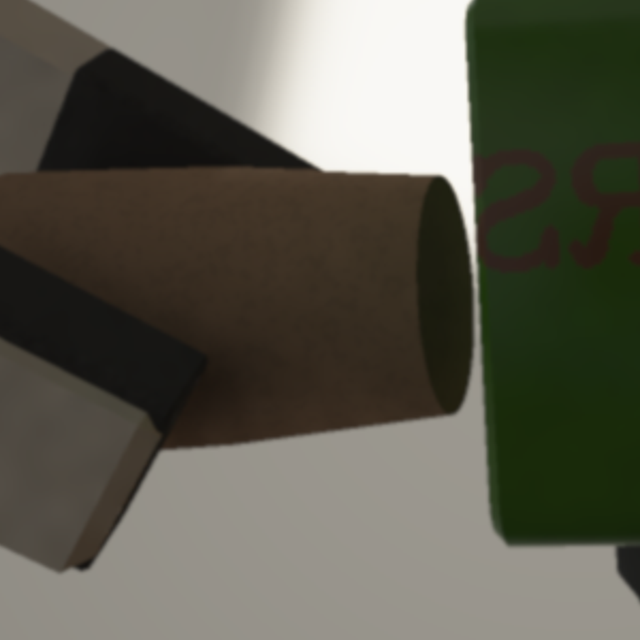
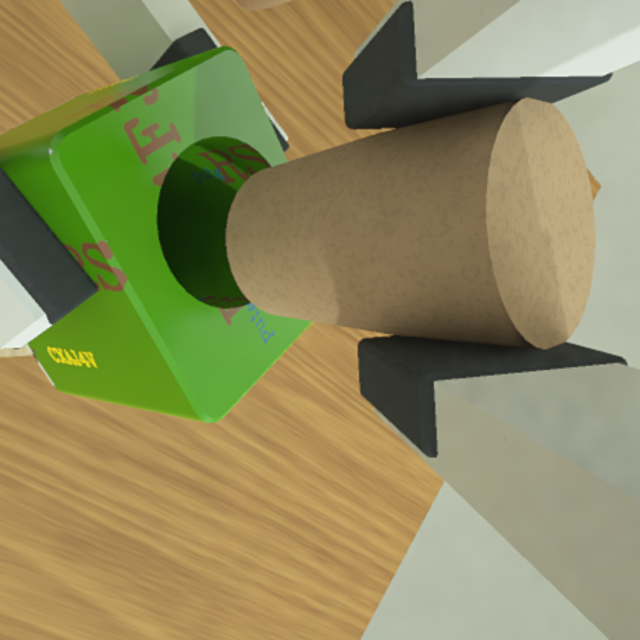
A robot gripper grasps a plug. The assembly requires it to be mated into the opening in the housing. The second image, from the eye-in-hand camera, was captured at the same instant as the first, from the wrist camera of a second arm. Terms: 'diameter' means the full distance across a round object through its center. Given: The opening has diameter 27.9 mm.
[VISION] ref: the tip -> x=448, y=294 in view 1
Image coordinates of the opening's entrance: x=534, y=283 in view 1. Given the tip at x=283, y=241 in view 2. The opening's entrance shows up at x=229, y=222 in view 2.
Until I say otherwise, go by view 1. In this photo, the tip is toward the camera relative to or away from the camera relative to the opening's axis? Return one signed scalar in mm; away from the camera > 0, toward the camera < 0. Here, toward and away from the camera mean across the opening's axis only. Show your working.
View 1: tip at x=448, y=294, opening at x=534, y=283
View 2: tip at x=283, y=241, opening at x=229, y=222
Let g be the gap along the axis, d the offset away from view 1's camera, and s the offset downward in view 1
s ≈ 0.7 mm
In view 1 it looks 8.3 mm out along the axis: 0.99 g - 0.17 d = 8.3
In view 2 it looks 3.7 mm across the axis (down is positive): 0.89 d - 0.46 s = 3.7
Solving: g = 9.2 mm, d = 4.5 mm
So: 4.5
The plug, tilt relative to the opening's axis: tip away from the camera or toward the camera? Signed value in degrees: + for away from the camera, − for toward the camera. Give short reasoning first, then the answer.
Tip at x=448, y=294
30 mm back along its center line: x=154, y=309
If it were straight, that would be at x=155, y=308
The difference has a component of 1.4 px toward the camera
At about 5.22 px/mm, that's 1.4 / 5.22 = 0.3 mm
Its tail end leans asin(0.3 / 30) = 1° that way, so its tip points away from the camera
So: 1
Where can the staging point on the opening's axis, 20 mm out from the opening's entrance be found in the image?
x=323, y=293
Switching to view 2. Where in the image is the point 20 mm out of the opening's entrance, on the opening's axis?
x=321, y=214
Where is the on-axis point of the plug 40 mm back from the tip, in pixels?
x=522, y=224
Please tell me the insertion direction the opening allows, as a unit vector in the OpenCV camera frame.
[-0.75, 0.04, 0.66]
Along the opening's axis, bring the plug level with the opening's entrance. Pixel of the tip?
x=243, y=243
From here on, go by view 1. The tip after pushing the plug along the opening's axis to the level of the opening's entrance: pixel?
x=542, y=289
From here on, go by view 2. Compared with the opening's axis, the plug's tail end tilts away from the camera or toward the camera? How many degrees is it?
0 degrees
